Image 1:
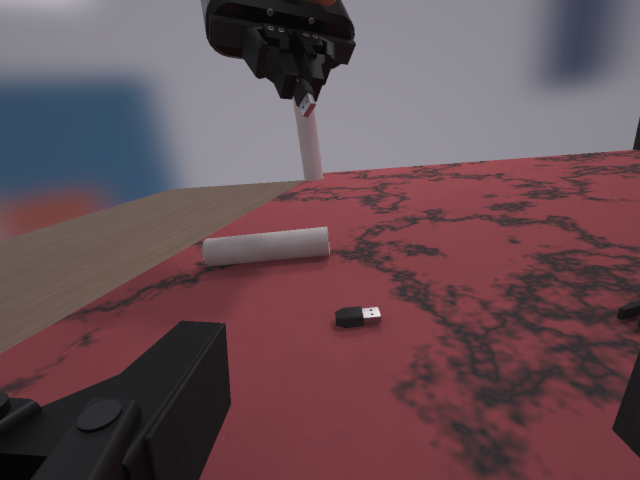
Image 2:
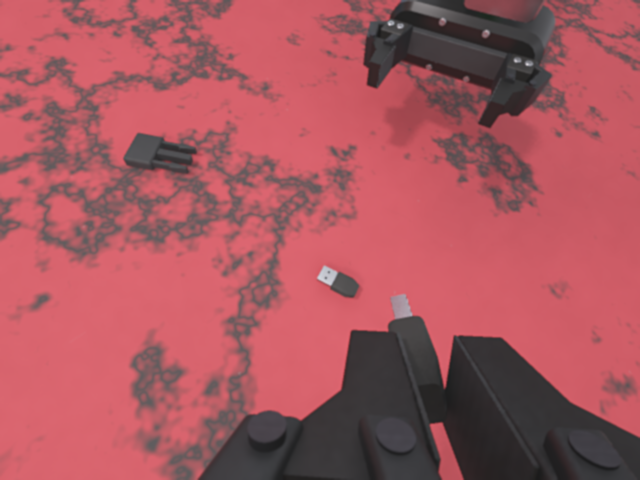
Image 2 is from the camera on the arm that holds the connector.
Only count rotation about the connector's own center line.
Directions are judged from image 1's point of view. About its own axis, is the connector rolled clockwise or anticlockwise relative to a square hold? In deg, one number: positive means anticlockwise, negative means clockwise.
-17
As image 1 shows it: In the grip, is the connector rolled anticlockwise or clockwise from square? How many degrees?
clockwise, 17 deg
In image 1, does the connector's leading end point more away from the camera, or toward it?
toward
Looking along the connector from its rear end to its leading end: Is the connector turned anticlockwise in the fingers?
yes
